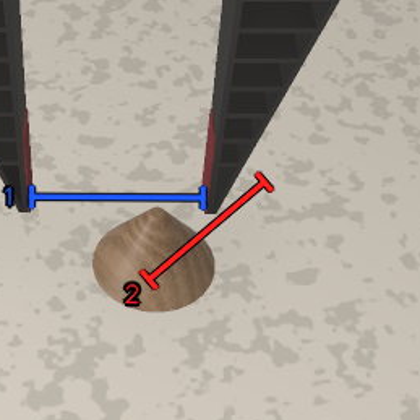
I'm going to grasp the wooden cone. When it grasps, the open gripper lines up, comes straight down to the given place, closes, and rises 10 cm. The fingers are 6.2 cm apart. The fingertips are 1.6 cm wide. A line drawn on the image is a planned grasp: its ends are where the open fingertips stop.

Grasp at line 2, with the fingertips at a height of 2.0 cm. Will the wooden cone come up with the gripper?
No
